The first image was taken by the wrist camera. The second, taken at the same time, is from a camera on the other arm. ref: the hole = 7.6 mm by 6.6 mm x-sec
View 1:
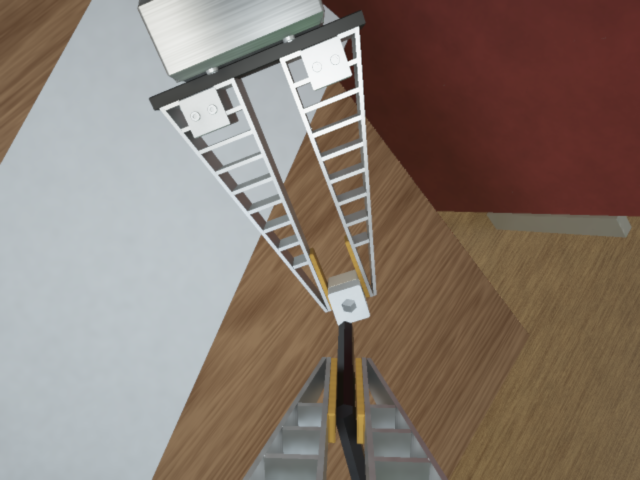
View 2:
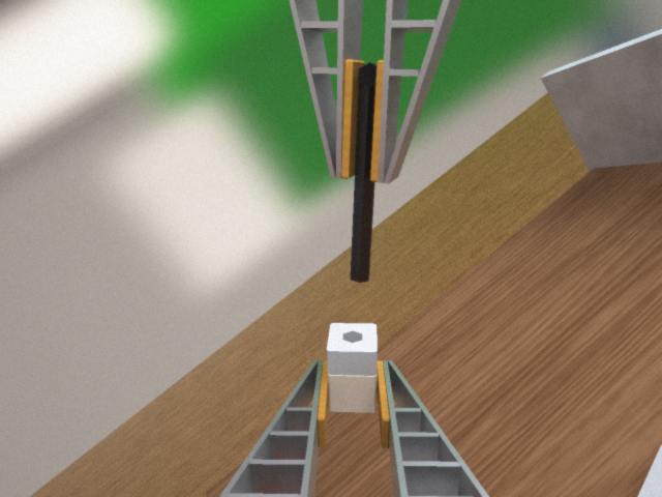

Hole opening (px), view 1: (349, 305)
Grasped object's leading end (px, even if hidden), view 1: (346, 327)
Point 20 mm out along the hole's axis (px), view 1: (351, 323)
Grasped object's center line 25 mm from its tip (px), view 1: (345, 358)
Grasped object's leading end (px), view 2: (359, 279)
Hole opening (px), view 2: (352, 336)
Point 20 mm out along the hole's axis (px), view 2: (352, 282)
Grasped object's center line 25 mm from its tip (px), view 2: (363, 202)
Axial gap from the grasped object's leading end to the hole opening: 21.1 mm
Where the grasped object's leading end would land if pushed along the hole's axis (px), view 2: (360, 336)
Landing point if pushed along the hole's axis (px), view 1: (344, 308)
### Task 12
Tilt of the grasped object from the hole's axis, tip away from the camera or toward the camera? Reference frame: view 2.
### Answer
Toward
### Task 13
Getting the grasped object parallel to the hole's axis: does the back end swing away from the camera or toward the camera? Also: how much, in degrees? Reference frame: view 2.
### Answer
Toward, 1.6 degrees
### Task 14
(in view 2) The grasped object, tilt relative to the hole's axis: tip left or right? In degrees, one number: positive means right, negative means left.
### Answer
-3.0
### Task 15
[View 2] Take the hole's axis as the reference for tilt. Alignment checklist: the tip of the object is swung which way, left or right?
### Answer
left
